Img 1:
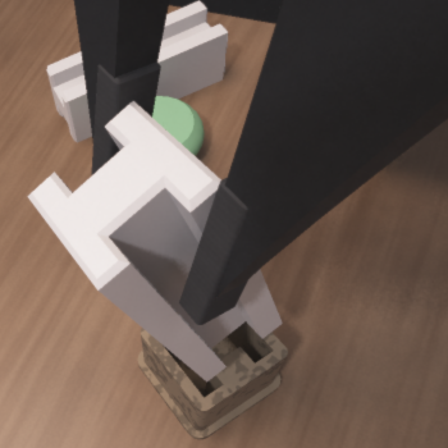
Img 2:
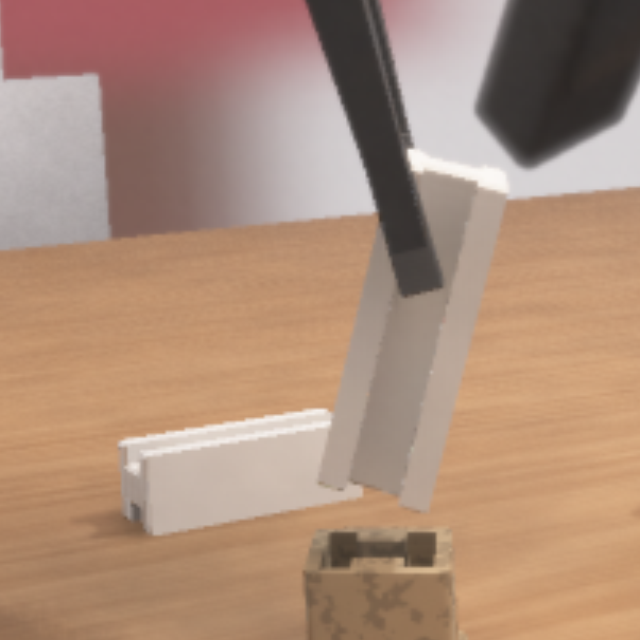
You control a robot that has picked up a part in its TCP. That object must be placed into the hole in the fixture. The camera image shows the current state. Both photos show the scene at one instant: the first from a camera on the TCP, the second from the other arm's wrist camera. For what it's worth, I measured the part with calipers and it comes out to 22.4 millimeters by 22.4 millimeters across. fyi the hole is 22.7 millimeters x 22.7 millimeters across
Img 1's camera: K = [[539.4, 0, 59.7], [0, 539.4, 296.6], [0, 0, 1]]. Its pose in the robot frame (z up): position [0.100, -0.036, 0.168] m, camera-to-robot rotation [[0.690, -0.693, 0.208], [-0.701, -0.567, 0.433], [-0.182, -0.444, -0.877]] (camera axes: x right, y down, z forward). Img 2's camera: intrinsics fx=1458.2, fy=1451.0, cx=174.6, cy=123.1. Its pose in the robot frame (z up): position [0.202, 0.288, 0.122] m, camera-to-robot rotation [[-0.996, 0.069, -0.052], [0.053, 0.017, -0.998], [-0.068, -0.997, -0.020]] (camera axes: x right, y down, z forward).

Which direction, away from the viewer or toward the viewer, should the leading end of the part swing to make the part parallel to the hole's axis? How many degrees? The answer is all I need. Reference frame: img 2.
Toward, 6 degrees

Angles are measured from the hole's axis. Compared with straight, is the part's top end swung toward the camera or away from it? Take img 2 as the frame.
The top end is swung toward the camera.

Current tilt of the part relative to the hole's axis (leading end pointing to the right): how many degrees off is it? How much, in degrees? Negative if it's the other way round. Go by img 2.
-17

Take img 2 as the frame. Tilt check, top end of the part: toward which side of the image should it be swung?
Left

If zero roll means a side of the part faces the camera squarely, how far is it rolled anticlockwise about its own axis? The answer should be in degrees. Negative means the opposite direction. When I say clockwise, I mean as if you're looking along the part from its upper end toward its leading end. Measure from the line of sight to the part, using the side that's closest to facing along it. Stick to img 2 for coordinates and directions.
1

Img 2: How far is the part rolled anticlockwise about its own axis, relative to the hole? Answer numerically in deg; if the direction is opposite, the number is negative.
0

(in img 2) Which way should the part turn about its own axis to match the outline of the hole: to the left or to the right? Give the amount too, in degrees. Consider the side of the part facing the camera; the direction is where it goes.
0 degrees
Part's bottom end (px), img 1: (215, 320)
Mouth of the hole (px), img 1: (211, 341)
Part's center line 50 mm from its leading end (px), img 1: (152, 237)
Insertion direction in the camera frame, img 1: [0.18, 0.44, 0.88]
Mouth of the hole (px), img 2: (379, 549)
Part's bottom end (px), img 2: (374, 481)
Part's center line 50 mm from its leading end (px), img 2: (431, 250)
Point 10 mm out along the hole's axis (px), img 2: (376, 501)
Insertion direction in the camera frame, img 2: [0.07, 1.00, 0.02]
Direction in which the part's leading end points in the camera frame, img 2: [-0.20, 0.97, 0.15]
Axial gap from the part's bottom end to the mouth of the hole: 14.0 mm
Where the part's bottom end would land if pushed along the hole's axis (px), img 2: (379, 549)
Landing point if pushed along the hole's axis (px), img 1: (211, 341)
